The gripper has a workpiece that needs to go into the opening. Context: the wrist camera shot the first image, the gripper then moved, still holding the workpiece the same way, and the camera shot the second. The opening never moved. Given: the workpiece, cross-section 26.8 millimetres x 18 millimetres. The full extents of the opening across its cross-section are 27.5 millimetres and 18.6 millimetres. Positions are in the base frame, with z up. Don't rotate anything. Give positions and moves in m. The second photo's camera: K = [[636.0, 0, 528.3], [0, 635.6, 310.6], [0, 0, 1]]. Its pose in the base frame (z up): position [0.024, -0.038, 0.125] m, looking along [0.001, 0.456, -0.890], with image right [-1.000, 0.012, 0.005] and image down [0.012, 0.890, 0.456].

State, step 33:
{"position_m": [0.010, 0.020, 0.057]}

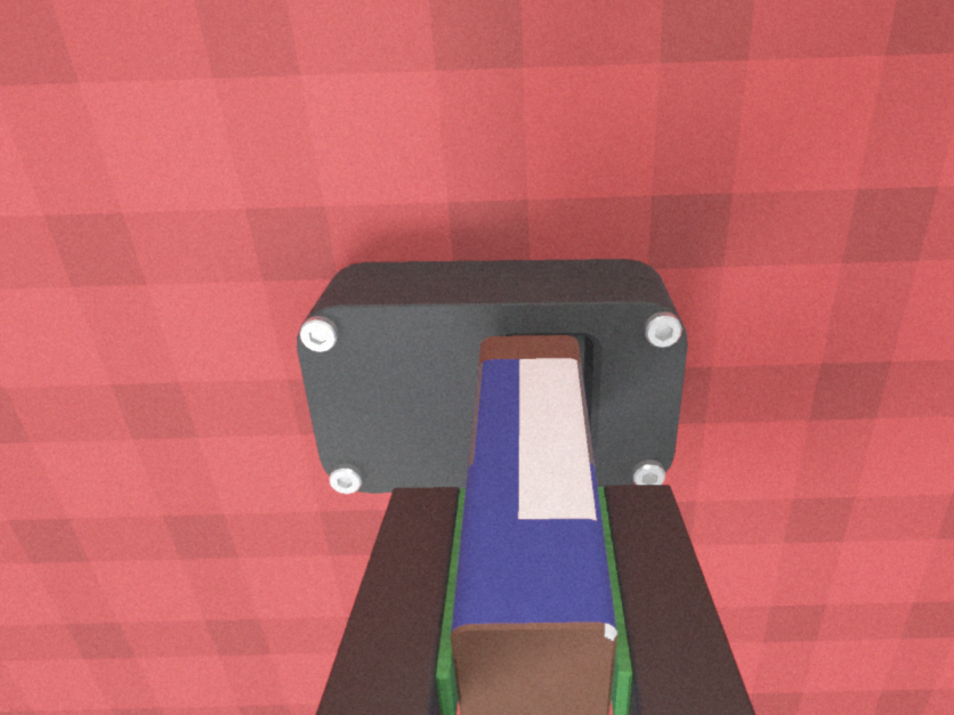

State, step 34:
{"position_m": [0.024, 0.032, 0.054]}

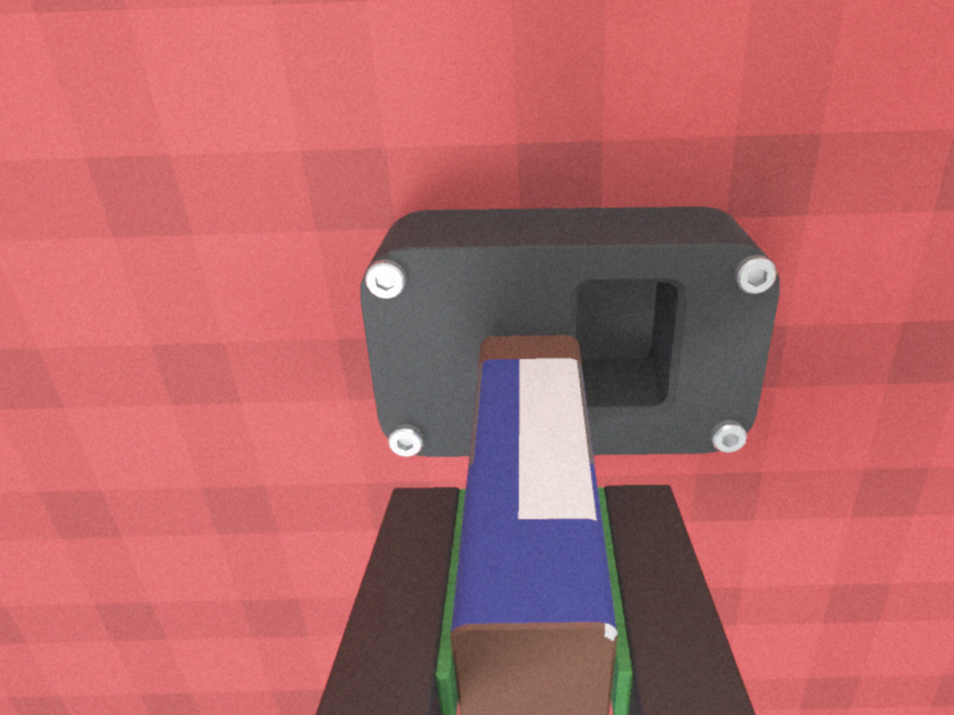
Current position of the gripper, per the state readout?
[0.024, 0.032, 0.054]
